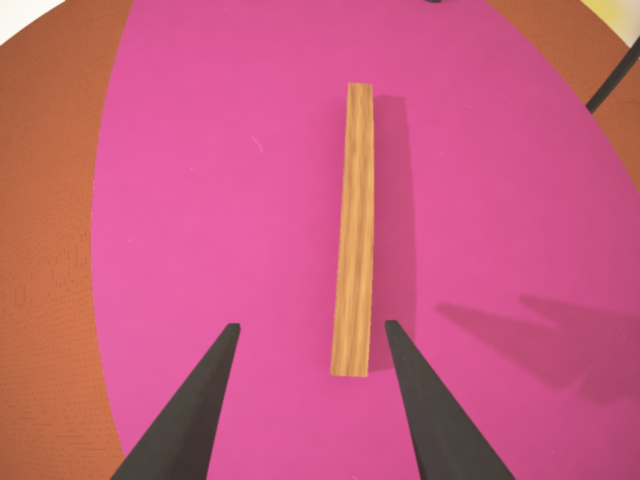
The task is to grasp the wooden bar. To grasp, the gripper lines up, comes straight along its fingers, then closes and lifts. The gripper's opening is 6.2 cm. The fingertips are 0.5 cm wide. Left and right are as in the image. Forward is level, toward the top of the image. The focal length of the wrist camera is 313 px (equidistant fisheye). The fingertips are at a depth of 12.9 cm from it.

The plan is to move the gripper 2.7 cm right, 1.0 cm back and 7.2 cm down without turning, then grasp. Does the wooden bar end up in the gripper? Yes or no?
Yes
